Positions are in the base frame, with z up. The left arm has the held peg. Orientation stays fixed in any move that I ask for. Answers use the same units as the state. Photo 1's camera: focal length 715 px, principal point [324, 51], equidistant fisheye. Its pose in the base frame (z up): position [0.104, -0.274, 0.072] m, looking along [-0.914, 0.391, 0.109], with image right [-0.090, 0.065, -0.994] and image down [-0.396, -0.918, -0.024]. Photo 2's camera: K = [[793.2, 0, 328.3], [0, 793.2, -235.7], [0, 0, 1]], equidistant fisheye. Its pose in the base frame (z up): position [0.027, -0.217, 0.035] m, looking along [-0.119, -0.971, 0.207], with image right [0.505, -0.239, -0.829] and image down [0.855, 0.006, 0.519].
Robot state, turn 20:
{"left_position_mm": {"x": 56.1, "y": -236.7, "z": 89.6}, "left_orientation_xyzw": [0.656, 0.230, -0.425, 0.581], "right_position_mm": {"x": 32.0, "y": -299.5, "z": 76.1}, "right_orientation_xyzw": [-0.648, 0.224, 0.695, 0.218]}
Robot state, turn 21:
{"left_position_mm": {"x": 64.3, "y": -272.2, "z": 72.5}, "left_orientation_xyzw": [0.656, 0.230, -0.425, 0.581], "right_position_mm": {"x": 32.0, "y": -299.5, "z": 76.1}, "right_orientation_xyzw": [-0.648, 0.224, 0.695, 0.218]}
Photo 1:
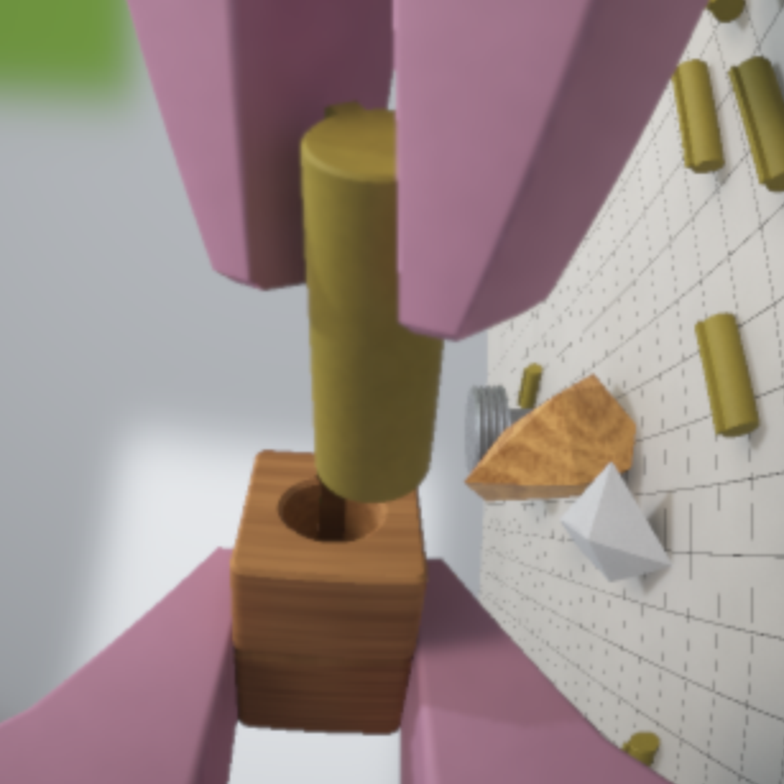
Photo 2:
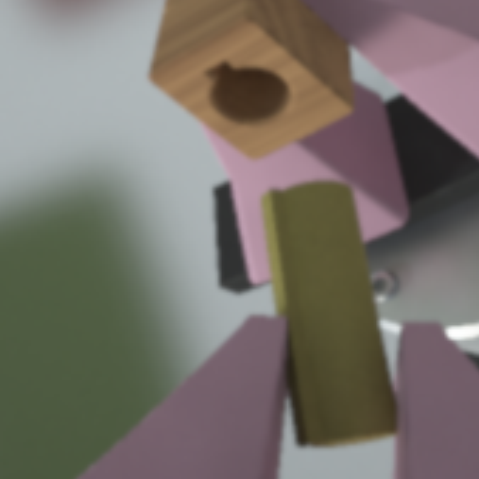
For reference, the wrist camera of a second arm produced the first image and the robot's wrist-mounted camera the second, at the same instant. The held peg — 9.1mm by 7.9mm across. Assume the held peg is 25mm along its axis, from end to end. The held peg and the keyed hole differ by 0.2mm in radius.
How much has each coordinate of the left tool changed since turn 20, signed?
{"x": 8.2, "y": -35.5, "z": -17.1}
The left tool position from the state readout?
{"x": 64.3, "y": -272.2, "z": 72.5}
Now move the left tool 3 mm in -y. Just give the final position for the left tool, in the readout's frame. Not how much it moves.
{"x": 64.3, "y": -275.2, "z": 72.5}
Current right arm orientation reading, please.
[-0.648, 0.224, 0.695, 0.218]
